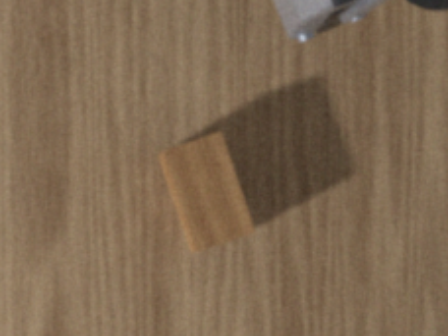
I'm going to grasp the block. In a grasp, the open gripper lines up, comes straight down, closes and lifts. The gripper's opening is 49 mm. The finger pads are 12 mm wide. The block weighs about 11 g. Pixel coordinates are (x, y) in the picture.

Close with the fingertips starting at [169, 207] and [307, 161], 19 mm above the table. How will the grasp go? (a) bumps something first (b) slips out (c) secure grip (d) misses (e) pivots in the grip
c
